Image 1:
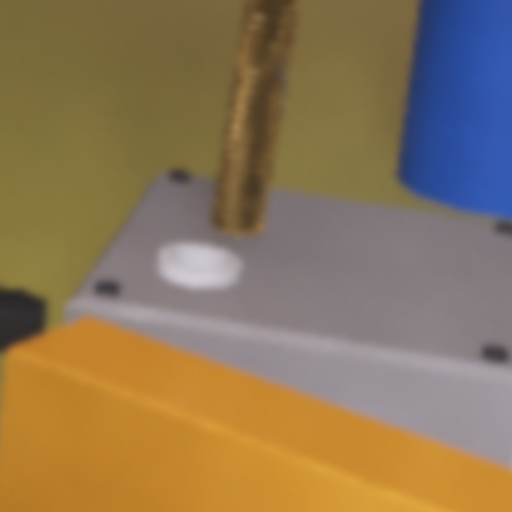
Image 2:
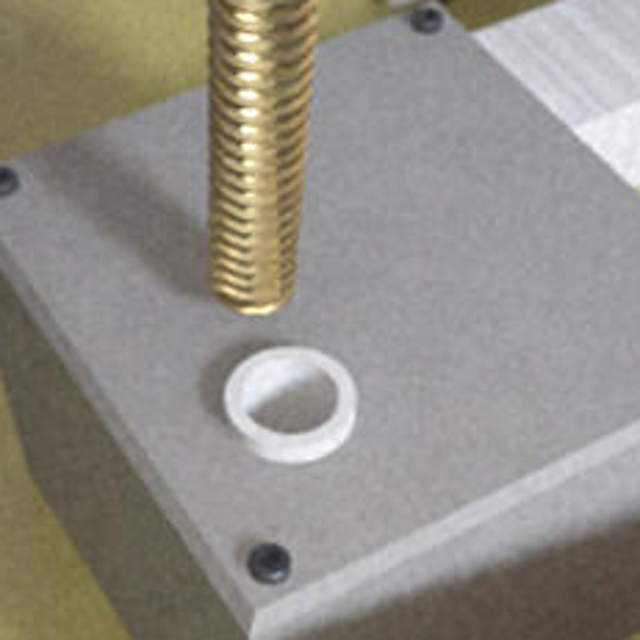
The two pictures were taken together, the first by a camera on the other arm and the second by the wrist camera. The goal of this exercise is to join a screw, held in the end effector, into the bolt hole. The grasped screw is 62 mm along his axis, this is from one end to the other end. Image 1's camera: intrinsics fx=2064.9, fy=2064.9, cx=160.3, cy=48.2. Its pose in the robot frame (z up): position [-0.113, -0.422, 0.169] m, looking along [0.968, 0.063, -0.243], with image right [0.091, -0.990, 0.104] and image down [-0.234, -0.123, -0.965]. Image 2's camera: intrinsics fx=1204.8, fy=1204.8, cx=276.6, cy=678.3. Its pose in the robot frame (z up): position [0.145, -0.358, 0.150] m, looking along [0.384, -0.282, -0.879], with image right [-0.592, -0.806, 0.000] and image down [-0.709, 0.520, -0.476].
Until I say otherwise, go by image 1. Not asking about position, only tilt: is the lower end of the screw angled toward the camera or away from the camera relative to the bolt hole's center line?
Away
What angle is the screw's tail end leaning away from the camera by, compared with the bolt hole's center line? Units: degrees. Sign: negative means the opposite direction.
-2
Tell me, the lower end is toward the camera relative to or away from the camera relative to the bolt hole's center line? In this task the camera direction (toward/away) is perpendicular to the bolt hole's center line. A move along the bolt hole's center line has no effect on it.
Away
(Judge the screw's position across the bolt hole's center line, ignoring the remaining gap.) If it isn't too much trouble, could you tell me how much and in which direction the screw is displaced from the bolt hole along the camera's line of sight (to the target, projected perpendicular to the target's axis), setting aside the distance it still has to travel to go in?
14.3 mm away from the camera
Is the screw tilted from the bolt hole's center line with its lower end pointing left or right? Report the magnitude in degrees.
2° left
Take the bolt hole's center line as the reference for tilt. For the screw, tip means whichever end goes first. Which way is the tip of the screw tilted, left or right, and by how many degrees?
Left, 2 degrees
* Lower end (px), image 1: [236, 227]
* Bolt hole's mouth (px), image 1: [199, 258]
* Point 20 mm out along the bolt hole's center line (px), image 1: [212, 145]
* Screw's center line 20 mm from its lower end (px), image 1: [253, 119]
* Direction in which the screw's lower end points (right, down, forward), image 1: [-0.14, 0.95, 0.28]
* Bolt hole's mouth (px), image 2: [290, 396]
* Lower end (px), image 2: [251, 285]
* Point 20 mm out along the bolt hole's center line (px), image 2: [292, 248]
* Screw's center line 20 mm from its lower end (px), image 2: [257, 129]
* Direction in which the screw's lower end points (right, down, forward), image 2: [-0.05, 0.47, 0.88]
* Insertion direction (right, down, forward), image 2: [0.00, 0.48, 0.88]
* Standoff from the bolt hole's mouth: 1.5 mm
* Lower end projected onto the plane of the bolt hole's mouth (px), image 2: [251, 295]
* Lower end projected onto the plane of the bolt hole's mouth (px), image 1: [235, 235]
